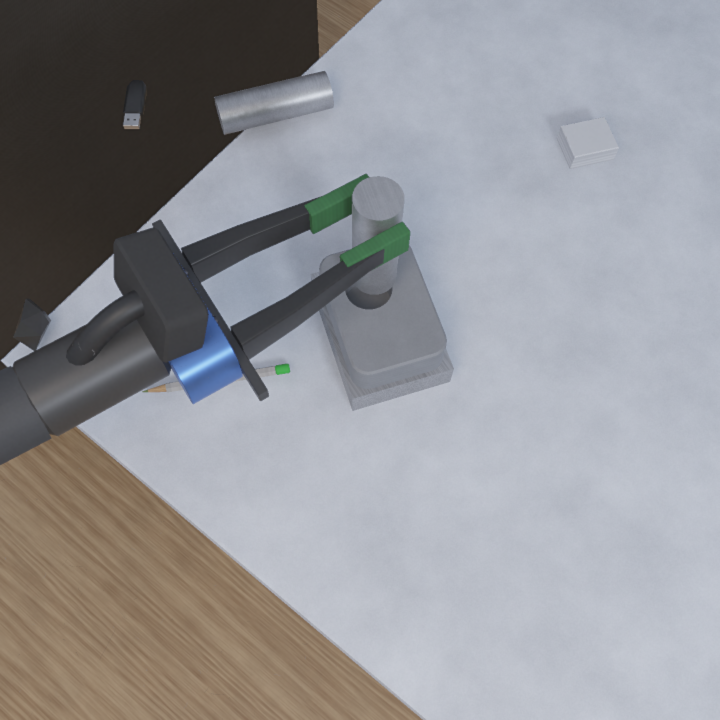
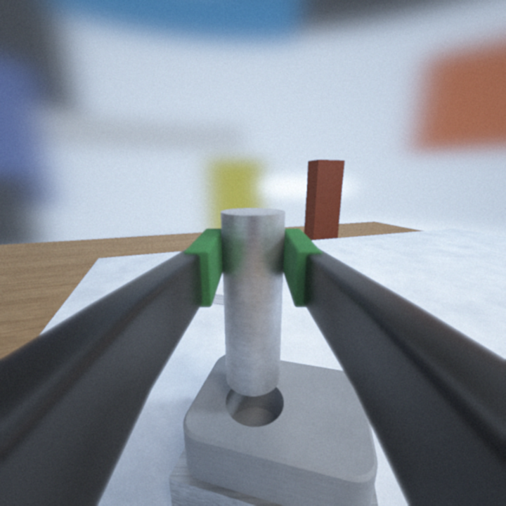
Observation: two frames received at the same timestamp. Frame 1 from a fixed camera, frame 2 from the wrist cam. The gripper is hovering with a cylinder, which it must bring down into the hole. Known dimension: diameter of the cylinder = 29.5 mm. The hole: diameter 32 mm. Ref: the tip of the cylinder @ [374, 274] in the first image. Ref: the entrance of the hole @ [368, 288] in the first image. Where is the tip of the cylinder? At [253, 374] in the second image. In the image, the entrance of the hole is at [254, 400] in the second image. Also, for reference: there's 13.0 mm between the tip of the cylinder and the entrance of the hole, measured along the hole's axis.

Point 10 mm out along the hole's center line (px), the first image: [369, 281]
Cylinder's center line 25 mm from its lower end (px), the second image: [253, 335]
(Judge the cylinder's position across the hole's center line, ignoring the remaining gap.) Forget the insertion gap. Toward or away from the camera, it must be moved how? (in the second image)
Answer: Toward the camera
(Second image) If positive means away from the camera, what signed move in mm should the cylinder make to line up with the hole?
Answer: -4.4 mm
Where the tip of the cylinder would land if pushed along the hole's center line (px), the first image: [373, 284]
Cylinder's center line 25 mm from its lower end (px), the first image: [375, 255]
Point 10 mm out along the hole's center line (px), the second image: [254, 385]
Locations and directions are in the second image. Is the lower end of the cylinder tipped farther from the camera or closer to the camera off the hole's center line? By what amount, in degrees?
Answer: 0°
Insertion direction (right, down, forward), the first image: [-0.02, 0.40, 0.92]
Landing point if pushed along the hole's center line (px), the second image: [253, 394]
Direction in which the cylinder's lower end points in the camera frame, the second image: [0.00, 0.96, 0.27]
